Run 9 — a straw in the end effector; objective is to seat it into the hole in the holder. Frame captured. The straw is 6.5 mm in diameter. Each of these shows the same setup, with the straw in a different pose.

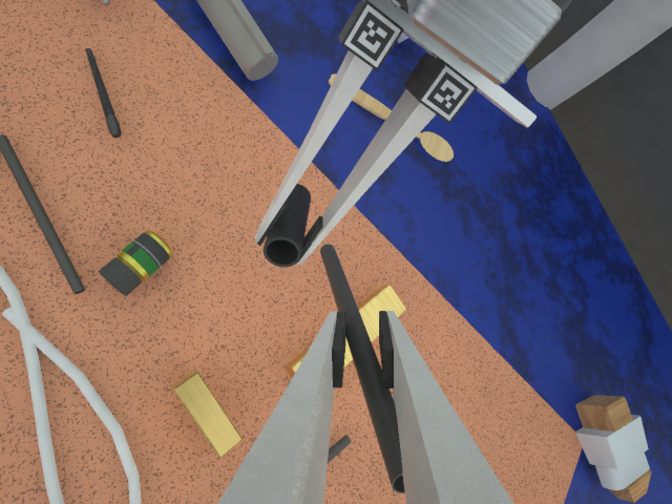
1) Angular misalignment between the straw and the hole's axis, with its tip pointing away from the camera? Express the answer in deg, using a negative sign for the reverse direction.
14
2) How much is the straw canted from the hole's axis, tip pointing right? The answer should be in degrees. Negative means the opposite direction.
-9
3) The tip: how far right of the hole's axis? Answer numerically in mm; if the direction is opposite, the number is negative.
20.5
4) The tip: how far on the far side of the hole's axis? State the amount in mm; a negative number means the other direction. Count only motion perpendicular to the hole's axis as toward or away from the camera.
-22.1
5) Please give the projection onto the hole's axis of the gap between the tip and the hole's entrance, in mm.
21.3

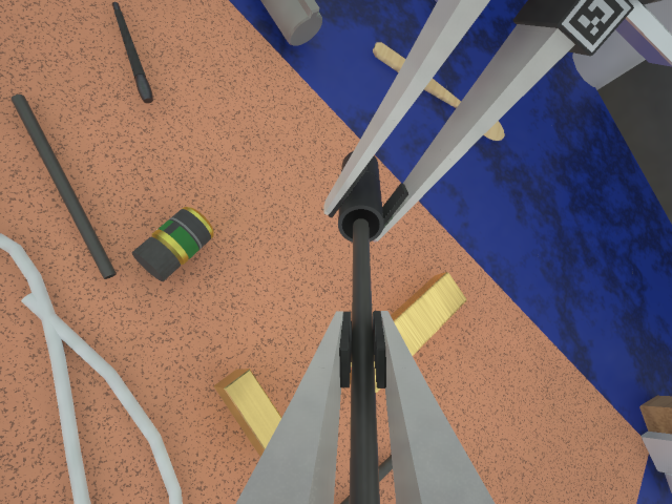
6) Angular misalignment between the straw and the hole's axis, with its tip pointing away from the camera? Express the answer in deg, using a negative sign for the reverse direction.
0
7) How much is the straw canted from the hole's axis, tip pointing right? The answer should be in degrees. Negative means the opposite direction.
0
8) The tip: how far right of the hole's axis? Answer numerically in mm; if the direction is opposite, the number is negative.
0.0
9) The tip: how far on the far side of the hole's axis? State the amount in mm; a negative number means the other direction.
0.0
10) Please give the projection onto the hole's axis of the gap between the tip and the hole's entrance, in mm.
0.2
